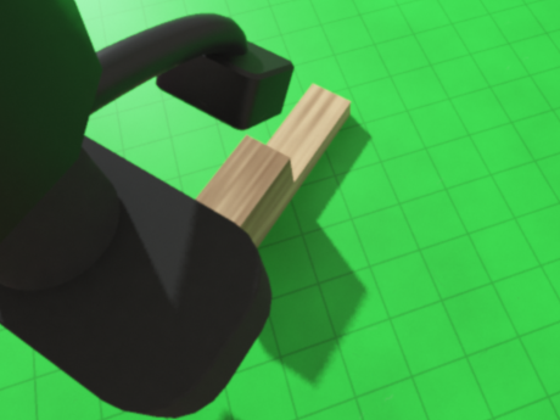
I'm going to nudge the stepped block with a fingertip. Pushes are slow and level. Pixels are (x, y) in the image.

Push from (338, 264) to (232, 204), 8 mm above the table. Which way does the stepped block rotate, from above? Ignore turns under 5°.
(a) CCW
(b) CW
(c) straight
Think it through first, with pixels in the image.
In the image, it goes mostly left.
The center of mass is at (263, 181). Projected to the push's height, it's at (265, 188).
The push's line passes below the center of mass.
Pushing left, below the center of mass, turns it clockwise.
Answer: b
